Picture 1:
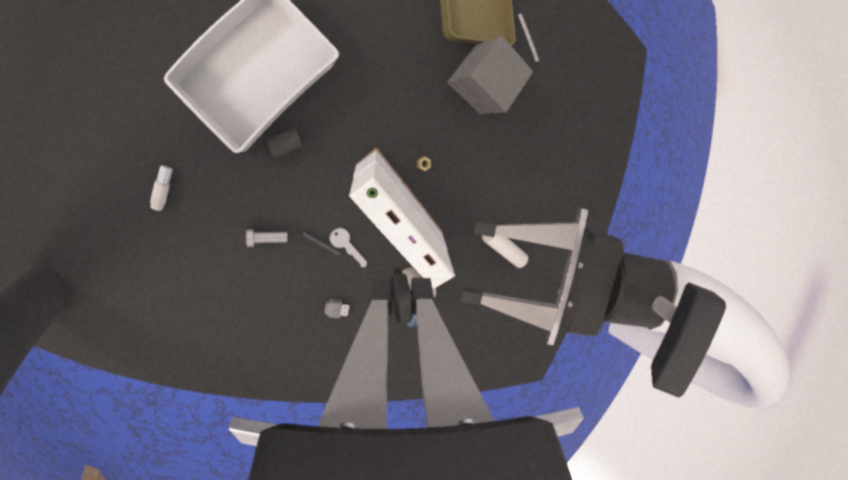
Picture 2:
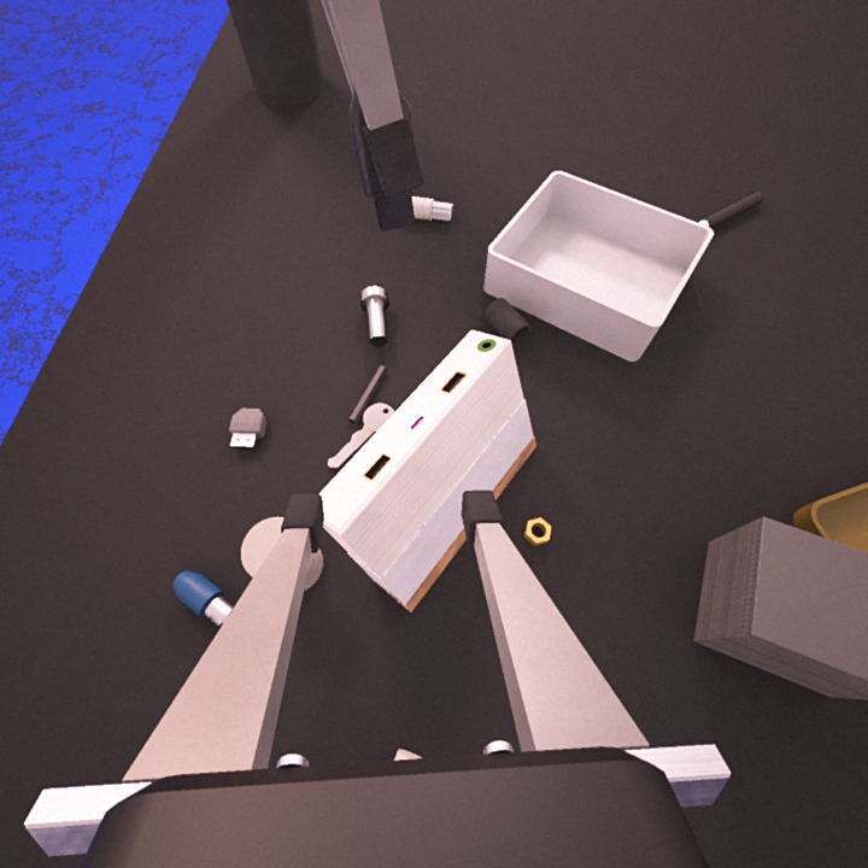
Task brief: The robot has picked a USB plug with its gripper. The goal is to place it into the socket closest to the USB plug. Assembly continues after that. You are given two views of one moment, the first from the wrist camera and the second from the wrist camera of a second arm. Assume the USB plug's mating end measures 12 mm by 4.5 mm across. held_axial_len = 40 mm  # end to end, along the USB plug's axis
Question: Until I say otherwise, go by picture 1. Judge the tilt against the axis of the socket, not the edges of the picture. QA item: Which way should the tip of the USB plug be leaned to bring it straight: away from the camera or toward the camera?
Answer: The tip should be leaned 11° toward the camera.

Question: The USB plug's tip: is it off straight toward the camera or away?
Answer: Away, by 11°.

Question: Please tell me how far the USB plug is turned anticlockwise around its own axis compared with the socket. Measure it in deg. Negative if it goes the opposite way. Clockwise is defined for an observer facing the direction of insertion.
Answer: -36

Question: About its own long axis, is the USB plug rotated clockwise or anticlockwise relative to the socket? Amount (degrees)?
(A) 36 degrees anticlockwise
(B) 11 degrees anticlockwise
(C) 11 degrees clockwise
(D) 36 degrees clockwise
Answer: D

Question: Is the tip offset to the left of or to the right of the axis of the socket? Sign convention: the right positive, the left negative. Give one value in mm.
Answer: 0
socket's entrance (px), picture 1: [393, 217]
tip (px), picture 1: [398, 277]
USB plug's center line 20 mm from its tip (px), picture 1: [401, 294]
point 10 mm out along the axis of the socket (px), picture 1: [393, 223]
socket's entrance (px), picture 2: [453, 382]
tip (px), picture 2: [397, 225]
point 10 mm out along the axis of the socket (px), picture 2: [447, 366]
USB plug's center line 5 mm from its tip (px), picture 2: [394, 210]
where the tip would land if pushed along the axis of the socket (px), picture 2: [455, 382]
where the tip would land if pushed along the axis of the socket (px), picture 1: [393, 216]

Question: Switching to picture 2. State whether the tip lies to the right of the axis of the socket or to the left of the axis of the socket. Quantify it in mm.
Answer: right, 1 mm

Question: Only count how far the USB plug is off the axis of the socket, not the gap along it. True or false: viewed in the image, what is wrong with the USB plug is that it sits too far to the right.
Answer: True

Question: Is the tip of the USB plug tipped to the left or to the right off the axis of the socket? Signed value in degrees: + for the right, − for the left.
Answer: -11
